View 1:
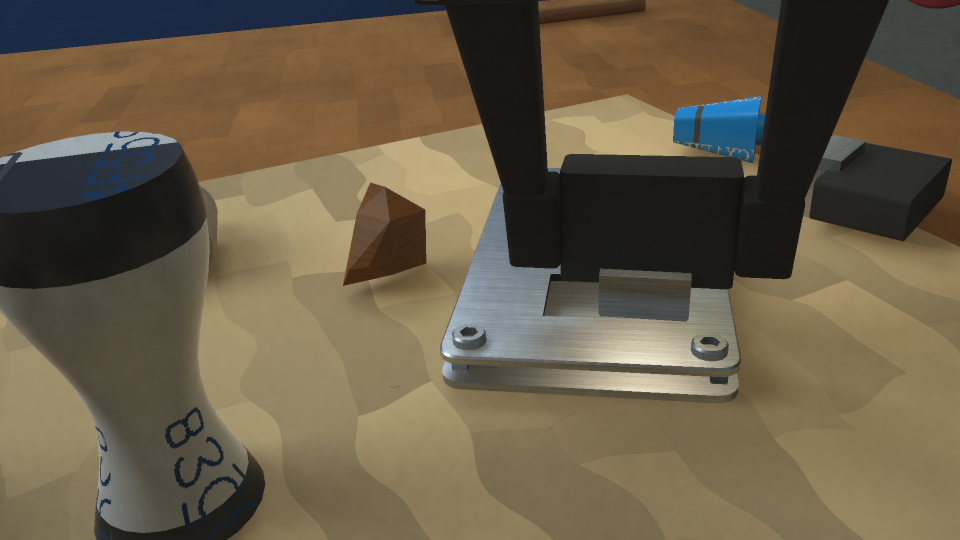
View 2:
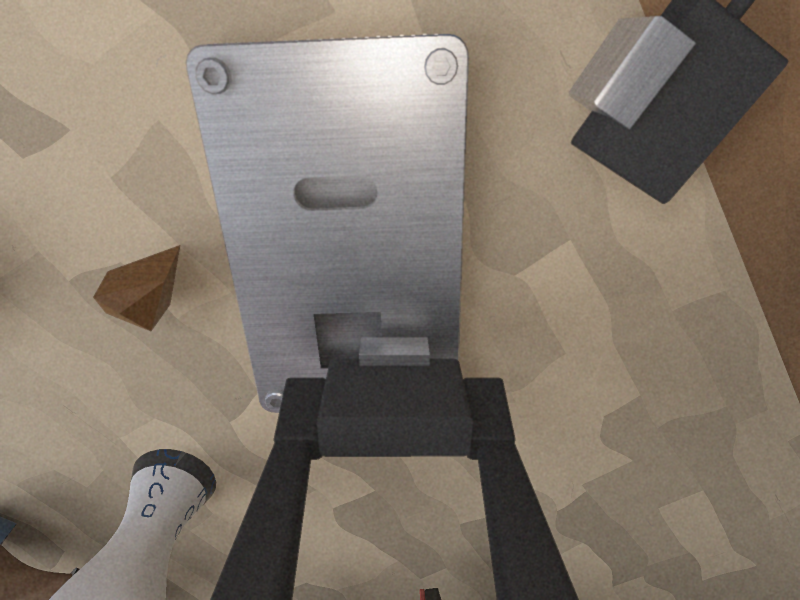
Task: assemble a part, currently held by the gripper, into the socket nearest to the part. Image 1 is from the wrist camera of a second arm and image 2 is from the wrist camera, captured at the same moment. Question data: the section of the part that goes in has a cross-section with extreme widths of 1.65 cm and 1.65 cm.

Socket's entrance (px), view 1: [587, 295]
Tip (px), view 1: [644, 298]
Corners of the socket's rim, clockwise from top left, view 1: [550, 273], [629, 276], [628, 319], [542, 315]
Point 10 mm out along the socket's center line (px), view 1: [587, 252]
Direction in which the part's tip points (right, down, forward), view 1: [0.05, 0.89, 0.45]
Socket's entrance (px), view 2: [349, 341]
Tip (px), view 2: [394, 363]
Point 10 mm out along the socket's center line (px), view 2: [346, 364]
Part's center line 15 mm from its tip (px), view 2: [394, 399]
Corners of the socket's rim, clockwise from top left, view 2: [313, 313], [380, 311], [383, 366], [320, 368]
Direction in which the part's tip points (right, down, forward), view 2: [-0.01, -0.45, 0.90]
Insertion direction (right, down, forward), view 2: [0.00, -0.48, 0.88]
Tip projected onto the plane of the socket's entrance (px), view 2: [394, 357]
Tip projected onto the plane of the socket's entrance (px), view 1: [643, 311]
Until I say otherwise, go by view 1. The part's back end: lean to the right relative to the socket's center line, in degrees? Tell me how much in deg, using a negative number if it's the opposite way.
0
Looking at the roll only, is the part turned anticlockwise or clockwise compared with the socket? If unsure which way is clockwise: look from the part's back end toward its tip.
Clockwise
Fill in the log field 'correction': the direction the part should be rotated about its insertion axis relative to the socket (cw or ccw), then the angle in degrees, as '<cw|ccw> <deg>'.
ccw 2
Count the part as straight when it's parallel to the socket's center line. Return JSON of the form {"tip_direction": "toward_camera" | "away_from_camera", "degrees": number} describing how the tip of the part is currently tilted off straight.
{"tip_direction": "toward_camera", "degrees": 2}
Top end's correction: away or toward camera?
toward
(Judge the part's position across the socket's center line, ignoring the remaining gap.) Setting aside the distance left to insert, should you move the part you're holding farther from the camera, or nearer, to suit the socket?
Farther
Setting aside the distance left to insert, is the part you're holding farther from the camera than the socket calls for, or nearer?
Nearer
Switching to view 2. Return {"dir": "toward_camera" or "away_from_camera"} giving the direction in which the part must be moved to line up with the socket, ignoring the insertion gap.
{"dir": "toward_camera"}
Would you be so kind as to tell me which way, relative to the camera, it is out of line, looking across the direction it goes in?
Away from the camera
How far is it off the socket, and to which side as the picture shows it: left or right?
11.8 mm to the right
